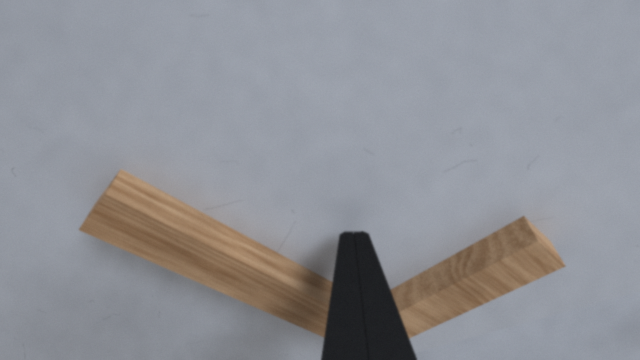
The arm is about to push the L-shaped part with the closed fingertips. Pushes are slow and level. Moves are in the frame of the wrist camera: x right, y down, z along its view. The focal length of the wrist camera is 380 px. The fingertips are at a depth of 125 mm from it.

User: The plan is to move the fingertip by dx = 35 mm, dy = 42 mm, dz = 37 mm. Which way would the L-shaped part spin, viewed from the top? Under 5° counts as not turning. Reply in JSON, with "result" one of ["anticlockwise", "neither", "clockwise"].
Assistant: {"result": "clockwise"}
